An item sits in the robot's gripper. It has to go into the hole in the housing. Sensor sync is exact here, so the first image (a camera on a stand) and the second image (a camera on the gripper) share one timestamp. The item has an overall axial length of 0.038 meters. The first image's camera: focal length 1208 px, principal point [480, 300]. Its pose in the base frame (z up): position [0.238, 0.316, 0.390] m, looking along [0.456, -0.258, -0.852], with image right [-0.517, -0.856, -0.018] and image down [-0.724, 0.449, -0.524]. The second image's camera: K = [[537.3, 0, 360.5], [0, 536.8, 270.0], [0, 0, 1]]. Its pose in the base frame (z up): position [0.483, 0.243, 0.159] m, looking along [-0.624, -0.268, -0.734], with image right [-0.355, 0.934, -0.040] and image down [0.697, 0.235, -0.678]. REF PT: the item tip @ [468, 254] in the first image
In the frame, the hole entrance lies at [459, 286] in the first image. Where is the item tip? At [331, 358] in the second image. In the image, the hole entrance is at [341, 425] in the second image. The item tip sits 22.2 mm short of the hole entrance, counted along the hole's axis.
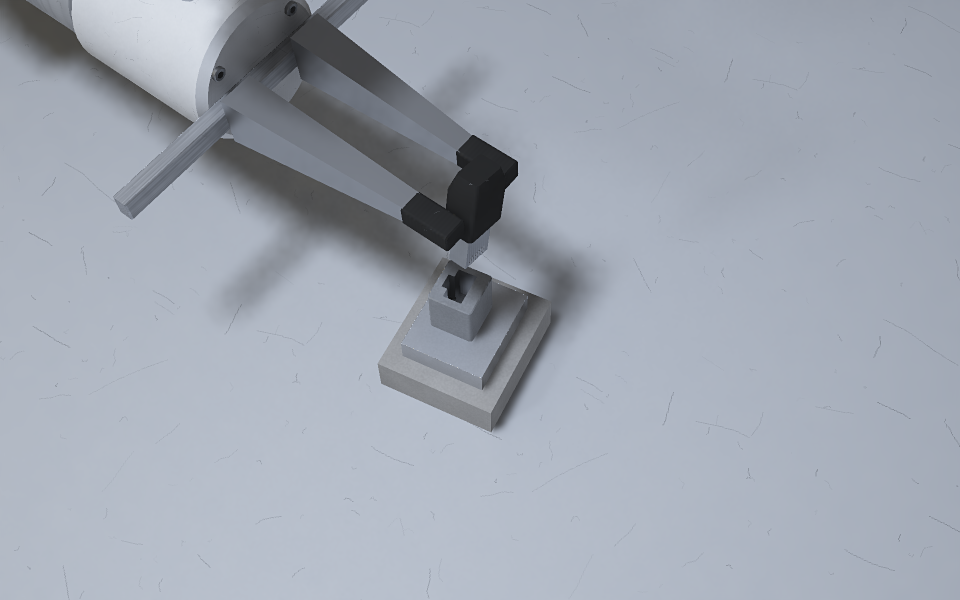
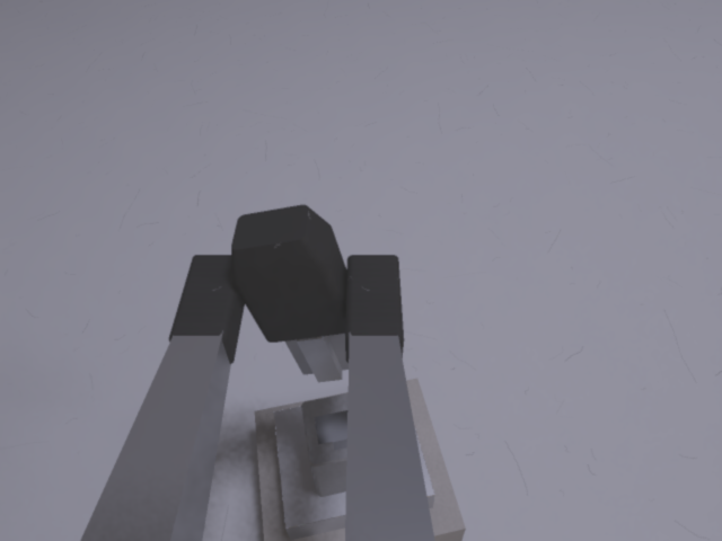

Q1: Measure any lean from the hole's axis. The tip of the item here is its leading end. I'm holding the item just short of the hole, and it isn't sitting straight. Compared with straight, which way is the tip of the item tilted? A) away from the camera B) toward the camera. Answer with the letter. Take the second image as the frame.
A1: B
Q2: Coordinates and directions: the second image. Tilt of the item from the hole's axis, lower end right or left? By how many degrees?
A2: right, 9.9°
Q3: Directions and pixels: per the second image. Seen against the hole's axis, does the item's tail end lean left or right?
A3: left
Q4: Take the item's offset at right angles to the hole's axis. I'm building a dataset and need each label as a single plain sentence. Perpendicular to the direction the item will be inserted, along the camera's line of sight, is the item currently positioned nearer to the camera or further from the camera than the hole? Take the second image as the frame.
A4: It is positioned further from the camera.
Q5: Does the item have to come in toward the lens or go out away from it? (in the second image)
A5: in
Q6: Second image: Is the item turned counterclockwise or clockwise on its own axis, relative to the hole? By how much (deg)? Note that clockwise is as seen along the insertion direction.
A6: clockwise, 11.6°
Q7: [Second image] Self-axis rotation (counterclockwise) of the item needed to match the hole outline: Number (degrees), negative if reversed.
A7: 11.6
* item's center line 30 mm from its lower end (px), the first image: [476, 189]
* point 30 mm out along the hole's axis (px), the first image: [456, 236]
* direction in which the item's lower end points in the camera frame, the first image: [-0.09, 0.63, 0.77]
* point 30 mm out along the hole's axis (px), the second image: [331, 352]
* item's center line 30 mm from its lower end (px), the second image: [286, 261]
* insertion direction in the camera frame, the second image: [0.04, 0.68, 0.73]
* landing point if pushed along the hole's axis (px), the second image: [339, 410]
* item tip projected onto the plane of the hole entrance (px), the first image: [469, 290]
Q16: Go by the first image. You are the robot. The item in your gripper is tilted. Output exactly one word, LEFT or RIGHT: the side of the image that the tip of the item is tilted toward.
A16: LEFT
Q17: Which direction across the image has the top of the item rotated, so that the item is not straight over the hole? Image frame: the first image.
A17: Right
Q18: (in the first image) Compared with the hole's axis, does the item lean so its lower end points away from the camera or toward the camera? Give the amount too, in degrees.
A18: toward, 7.5°
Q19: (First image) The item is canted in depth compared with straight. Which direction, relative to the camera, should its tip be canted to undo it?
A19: Away from the camera
